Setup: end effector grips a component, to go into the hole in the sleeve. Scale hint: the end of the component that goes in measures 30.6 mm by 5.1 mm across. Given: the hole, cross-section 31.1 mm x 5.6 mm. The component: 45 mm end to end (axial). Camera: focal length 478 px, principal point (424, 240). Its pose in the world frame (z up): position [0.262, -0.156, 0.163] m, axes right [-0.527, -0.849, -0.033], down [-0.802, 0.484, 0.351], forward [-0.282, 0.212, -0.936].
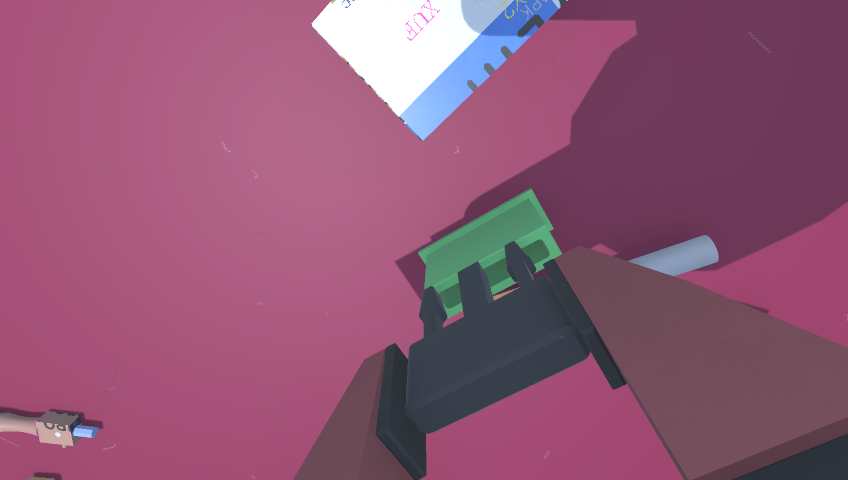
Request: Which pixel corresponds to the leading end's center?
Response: (472, 273)
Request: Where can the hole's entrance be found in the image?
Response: (493, 275)
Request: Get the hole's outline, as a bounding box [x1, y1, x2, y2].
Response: [437, 237, 551, 309]
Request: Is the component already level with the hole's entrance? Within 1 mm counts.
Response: yes
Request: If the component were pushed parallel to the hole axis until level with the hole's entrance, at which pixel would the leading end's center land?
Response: (472, 272)
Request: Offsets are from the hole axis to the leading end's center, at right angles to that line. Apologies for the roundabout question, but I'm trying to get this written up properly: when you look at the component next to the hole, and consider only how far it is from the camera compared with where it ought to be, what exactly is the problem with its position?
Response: It's too close to the camera
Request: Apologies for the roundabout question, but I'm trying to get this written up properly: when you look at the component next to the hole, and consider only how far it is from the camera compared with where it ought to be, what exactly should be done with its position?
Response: Move it farther from the camera
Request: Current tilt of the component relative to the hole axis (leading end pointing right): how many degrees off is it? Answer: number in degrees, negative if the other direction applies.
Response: -1
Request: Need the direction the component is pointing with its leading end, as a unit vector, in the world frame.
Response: [0.04, 0.01, -1.00]
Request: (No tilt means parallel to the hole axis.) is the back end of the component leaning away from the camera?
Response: yes
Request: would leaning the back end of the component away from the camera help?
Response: no
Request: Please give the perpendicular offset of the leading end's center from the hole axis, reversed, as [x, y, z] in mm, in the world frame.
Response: [-3.4, -4.4, 0.0]
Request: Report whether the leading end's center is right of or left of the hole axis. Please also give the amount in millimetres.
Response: 5.3 mm left
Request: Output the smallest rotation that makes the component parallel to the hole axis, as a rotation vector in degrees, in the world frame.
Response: [-1, 2, 0]
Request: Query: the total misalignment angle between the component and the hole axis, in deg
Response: 3
